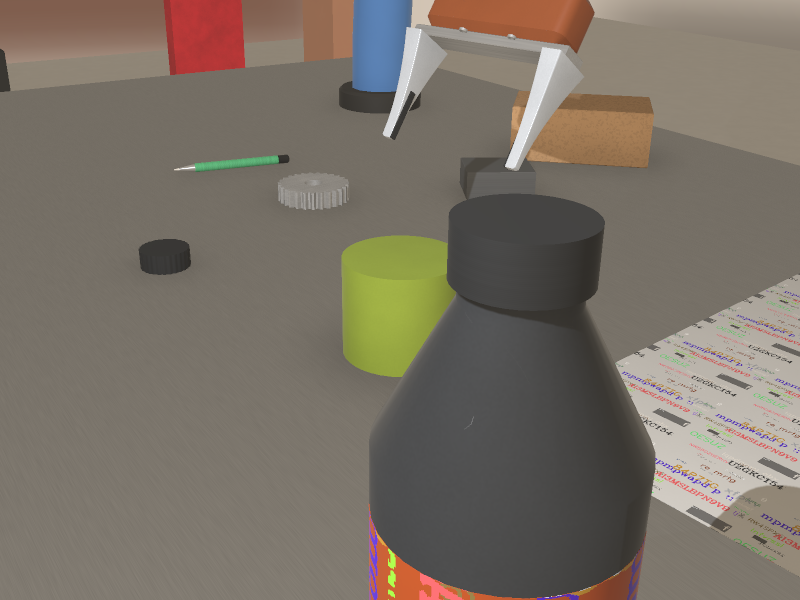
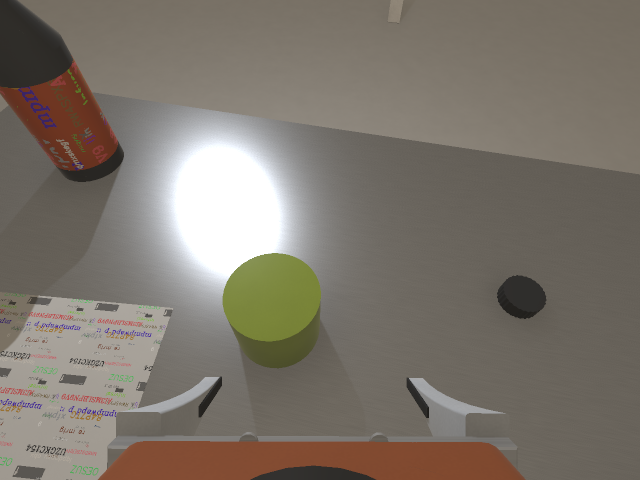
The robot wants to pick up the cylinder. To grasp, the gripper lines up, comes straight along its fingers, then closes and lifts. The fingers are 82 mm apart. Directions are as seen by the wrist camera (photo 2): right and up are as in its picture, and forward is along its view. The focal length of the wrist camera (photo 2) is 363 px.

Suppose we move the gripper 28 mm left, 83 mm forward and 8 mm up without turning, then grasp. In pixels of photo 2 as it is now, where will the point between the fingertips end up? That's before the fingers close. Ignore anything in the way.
[275, 321]

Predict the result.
It's held firmly, and lifts cleanly.

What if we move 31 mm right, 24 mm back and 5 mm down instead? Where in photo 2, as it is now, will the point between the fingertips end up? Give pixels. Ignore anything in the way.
[395, 417]

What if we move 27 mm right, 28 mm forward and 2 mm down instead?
[367, 364]

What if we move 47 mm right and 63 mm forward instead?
[391, 341]

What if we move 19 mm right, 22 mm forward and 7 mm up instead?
[352, 351]

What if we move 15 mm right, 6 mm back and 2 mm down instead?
[348, 391]

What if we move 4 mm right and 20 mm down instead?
[322, 426]

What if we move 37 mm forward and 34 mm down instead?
[315, 418]
